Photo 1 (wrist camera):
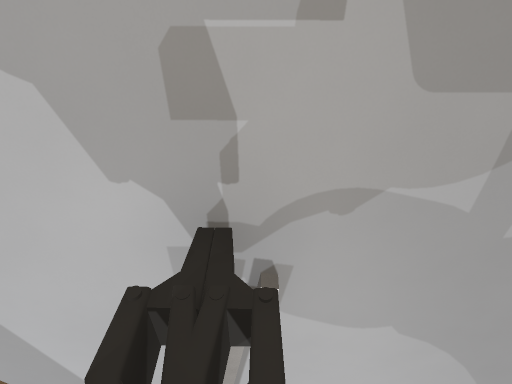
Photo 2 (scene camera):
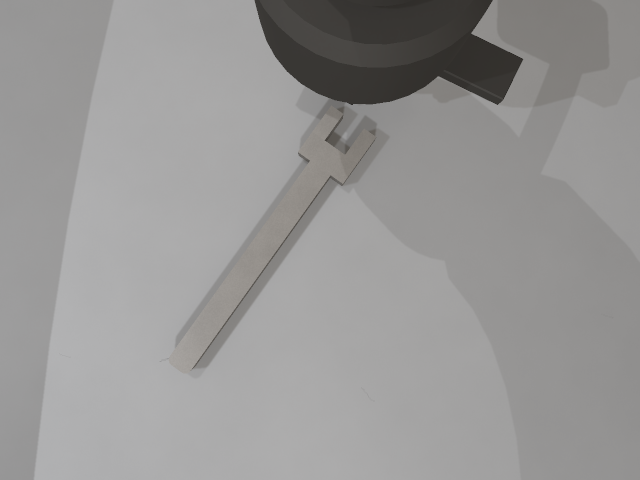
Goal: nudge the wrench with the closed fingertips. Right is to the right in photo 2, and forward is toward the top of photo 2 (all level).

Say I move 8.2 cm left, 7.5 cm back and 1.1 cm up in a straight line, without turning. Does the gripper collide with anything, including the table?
Yes
